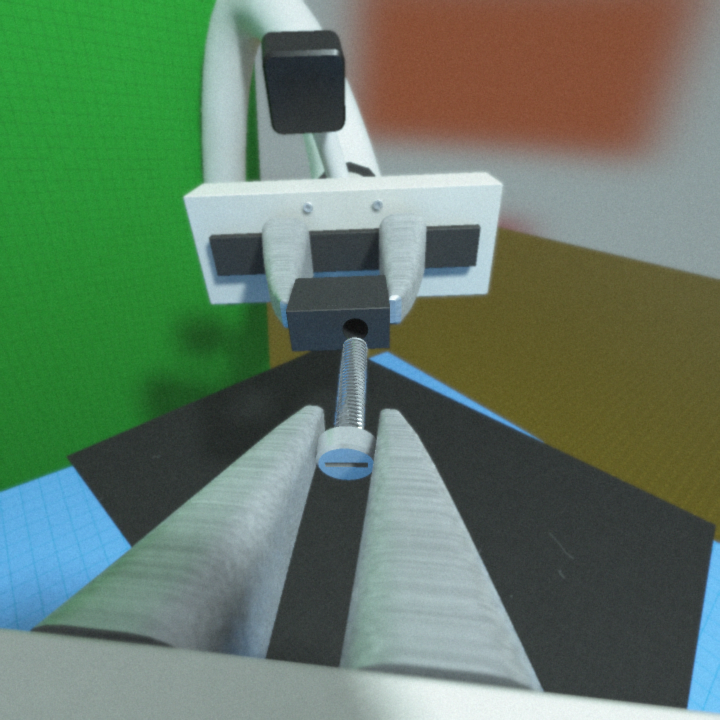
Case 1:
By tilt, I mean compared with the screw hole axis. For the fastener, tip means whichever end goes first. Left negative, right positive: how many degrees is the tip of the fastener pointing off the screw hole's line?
2.6°
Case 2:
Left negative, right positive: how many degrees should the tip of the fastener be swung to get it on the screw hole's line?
-2.6°
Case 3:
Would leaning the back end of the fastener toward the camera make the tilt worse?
No
